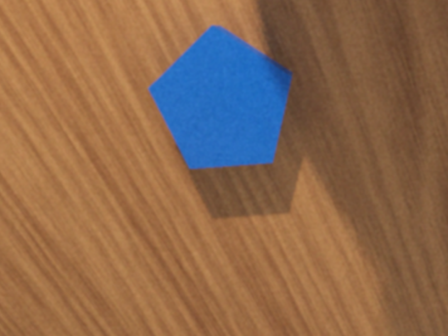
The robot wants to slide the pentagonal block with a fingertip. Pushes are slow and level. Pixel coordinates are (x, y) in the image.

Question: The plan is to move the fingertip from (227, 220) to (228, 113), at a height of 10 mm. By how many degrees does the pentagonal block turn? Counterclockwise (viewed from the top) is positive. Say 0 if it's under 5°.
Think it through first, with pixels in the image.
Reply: In the image, it goes mostly up.
The center of mass is at (226, 103).
The push's line passes through the center of mass.
Pushing up, through the center of mass, slides it with almost no turn.
Answer: 0
